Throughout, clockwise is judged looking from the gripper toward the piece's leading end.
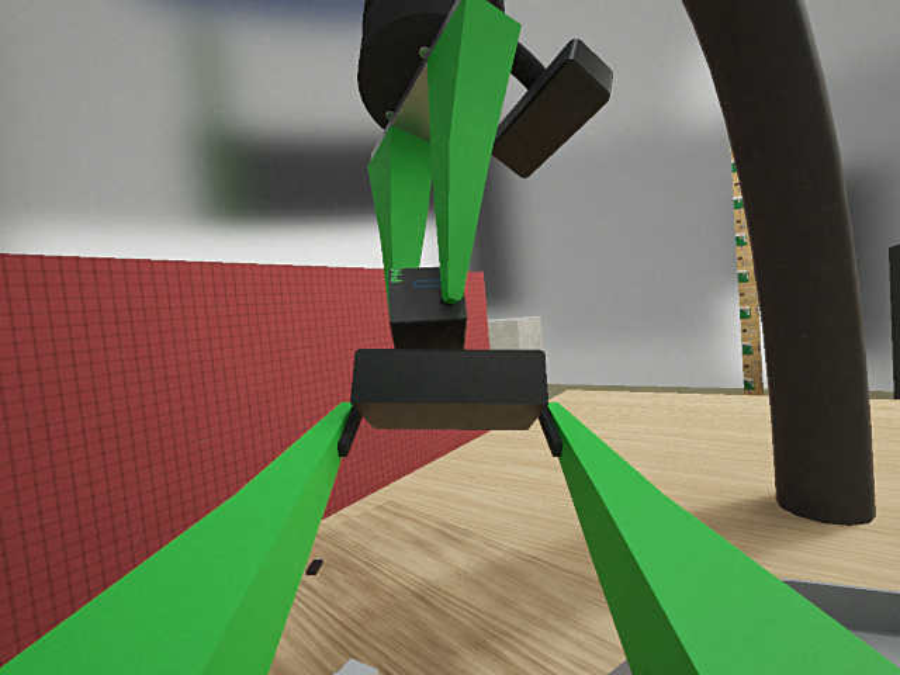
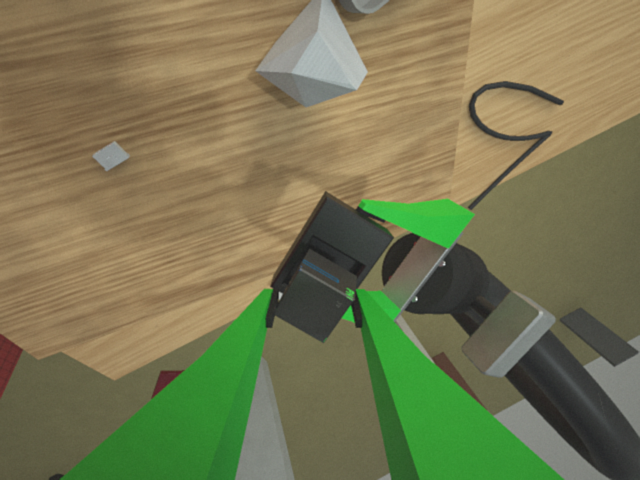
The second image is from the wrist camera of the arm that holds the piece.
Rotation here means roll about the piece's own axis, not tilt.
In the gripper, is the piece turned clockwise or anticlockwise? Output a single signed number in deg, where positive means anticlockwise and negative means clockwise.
-28.7
